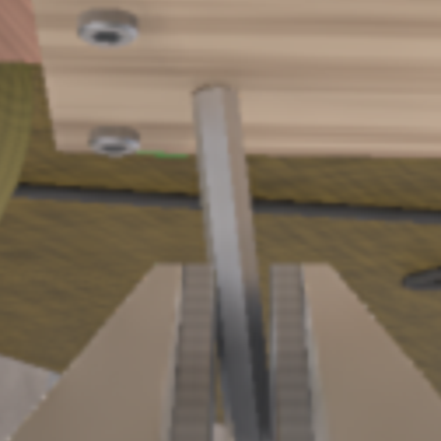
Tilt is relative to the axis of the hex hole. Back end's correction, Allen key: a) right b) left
b

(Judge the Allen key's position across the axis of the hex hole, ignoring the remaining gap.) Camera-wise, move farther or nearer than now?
Farther

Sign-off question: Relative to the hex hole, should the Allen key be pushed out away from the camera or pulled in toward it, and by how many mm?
Out away from the camera, 3.1 mm

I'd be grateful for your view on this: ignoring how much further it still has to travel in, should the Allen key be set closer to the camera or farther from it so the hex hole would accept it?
farther
